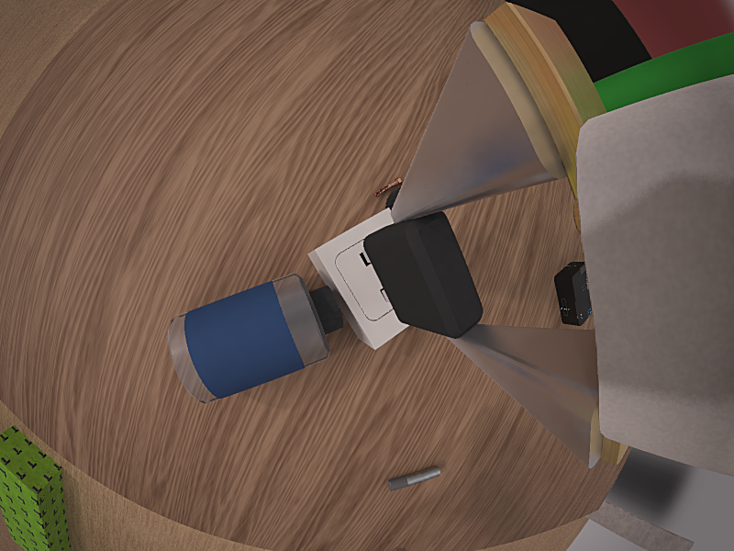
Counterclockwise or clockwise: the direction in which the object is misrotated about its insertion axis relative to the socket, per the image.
clockwise
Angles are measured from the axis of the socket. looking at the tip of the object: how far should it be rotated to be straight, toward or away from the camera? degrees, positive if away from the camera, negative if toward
+3°
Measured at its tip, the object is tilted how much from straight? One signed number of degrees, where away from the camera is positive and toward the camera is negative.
-3°
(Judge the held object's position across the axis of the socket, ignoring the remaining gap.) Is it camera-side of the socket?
Yes.
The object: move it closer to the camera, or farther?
Farther
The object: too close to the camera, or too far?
Too close
